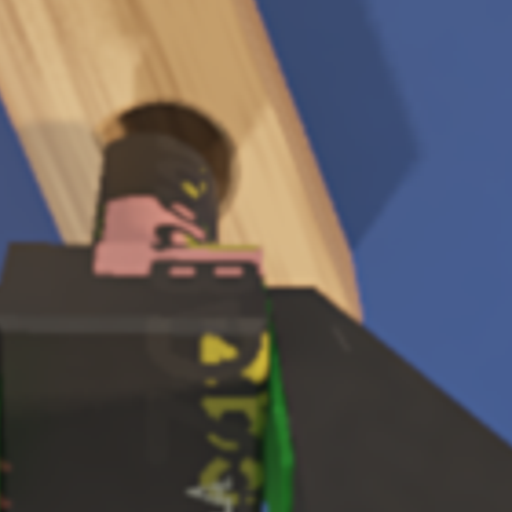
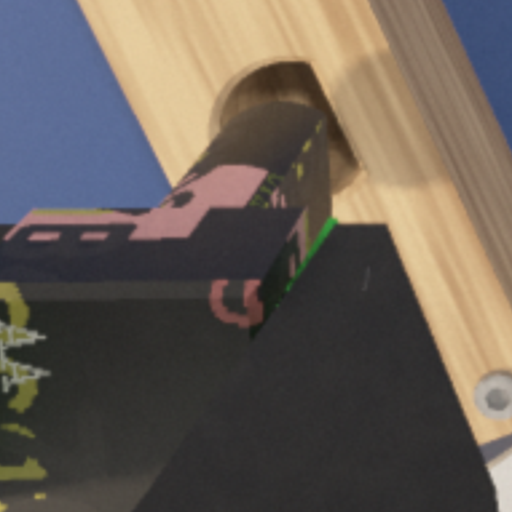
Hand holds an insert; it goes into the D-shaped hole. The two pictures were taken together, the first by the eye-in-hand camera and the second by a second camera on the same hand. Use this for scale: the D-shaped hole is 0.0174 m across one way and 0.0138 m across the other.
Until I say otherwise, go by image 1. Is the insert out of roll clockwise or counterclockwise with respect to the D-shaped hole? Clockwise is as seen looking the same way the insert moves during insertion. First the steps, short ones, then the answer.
Across its tip, its midline runs from x=95, y=197 to x=196, y=198
Matched to the D-shaped hole, that would run from x=98, y=214 to x=193, y=181
So it's rolled about 21° clockwise
Final answer: clockwise
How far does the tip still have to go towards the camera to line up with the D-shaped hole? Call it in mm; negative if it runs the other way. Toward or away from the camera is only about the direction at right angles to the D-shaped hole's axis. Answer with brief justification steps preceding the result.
Image 1: tip at x=146, y=198, D-shaped hole at x=160, y=171
Image 2: tip at x=287, y=171, D-shaped hole at x=293, y=135
Let g be the gap along the axis, d the offset away from image 1's camera, and s the offset to the right in image 1
s ≈ -1.5 mm
In image 1 it looks 3.1 mm out along the axis: 0.39 g + 0.92 d + 0.01 s = 3.1
In image 2 it looks 3.6 mm out along the axis: 0.42 g - 0.78 d + 0.46 s = 3.6
Solving: g = 9.2 mm, d = -0.5 mm
Final answer: -0.5
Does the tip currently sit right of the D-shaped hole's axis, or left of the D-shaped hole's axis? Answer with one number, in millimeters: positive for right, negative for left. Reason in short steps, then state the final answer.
Tip at x=146, y=198, D-shaped hole at x=160, y=171
Gap along the axis ≈ 9.3 mm
Pushed straight in, it lands at x=148, y=167
Its miss has a component of 12.5 px left
Scale that way ≈ 8.28 px/mm
Offset = 12.5 / 8.28 = 1.5 mm
Final answer: -1.5
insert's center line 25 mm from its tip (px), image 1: x=139, y=297
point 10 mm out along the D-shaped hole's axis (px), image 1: x=158, y=205
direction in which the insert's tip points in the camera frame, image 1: [0.03, -0.29, 0.96]
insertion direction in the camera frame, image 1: [0.04, -0.29, 0.96]
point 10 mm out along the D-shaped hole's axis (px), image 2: x=271, y=169
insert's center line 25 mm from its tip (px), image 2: x=220, y=272
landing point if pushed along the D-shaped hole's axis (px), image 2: x=307, y=140
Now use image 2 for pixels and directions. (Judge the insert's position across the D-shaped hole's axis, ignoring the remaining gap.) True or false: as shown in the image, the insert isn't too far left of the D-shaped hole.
True
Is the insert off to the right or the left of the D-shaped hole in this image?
The right
